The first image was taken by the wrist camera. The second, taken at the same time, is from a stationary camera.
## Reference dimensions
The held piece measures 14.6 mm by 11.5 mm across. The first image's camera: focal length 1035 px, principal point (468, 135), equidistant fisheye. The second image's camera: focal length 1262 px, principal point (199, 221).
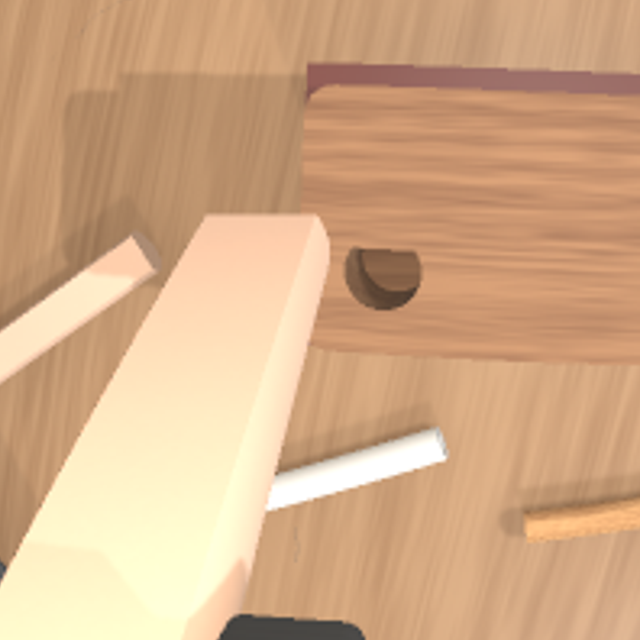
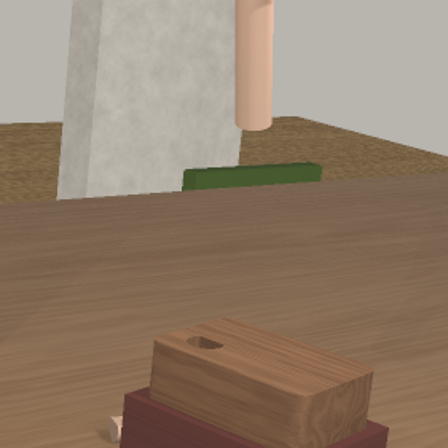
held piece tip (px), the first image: (263, 250)
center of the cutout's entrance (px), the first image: (382, 272)
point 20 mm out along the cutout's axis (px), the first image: (366, 289)
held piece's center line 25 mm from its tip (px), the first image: (215, 366)
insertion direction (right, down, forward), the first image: [0.06, -0.02, 1.00]
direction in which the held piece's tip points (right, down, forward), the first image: [-0.01, -0.30, 0.95]
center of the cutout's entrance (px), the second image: (205, 342)
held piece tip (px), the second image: (253, 123)
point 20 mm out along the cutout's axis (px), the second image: (210, 295)
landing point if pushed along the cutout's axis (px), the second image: (229, 334)
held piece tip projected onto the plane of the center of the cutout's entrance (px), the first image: (382, 188)
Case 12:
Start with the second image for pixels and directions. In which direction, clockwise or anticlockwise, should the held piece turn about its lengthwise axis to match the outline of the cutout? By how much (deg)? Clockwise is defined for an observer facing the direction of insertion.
2° clockwise
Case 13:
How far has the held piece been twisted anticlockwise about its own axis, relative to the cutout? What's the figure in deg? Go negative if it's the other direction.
2
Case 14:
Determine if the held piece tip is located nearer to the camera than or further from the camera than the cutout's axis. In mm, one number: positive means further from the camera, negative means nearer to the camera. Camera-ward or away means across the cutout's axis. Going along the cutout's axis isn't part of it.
13.3
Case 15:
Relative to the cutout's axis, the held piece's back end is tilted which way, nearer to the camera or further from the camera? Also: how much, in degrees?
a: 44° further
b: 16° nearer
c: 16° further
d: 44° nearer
b
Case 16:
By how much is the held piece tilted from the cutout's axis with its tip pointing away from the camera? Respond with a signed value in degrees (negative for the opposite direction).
16
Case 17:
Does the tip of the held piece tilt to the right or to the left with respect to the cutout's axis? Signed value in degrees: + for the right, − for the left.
6
